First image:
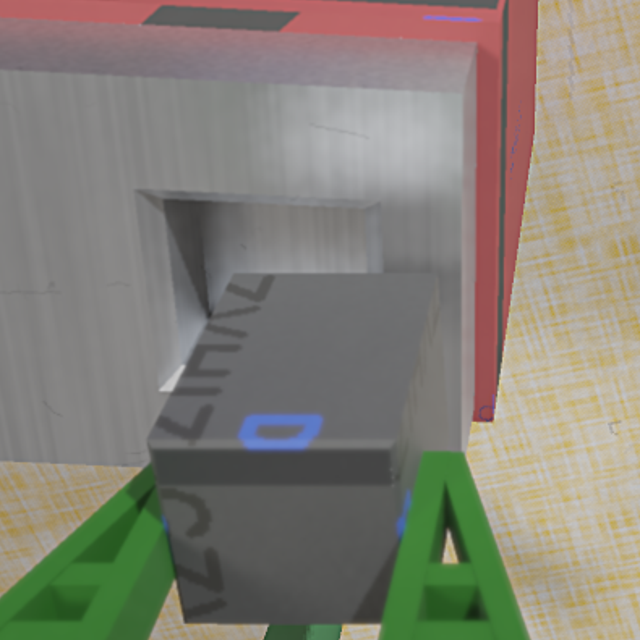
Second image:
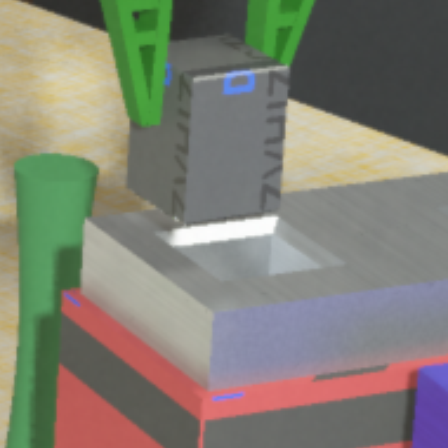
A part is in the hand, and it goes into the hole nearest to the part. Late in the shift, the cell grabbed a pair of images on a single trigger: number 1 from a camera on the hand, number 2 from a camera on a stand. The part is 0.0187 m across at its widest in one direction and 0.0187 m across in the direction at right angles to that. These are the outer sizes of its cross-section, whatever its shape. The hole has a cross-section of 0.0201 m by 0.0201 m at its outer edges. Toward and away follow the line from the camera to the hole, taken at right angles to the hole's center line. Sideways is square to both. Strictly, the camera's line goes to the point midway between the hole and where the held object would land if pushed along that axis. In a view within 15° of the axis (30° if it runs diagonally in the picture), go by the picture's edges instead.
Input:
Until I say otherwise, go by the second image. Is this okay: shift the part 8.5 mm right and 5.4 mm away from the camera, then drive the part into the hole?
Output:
Not yet. Roll the part 3° clockwise, as seen from its rear end. Then make that move, and slide it straight in.

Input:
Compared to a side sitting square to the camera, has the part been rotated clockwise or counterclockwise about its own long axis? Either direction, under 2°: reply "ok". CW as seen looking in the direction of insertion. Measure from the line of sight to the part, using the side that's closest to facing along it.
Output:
counterclockwise
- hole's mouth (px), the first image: (265, 299)
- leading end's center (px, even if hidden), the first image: (346, 355)
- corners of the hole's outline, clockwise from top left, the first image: (156, 207), (361, 217), (367, 385), (176, 376)
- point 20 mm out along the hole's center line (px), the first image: (210, 418)
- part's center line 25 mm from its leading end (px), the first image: (285, 536)
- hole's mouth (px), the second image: (250, 248)
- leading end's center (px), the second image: (202, 200)
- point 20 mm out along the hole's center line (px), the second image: (257, 136)
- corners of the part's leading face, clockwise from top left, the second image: (129, 190), (219, 177), (275, 210), (184, 225)
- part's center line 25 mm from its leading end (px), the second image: (211, 58)
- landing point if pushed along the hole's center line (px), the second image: (198, 256)
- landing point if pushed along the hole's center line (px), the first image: (364, 300)

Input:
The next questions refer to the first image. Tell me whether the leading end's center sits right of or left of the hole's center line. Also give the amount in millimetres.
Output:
right, 9.2 mm

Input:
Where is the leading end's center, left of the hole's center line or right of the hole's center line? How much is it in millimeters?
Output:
right, 9.2 mm
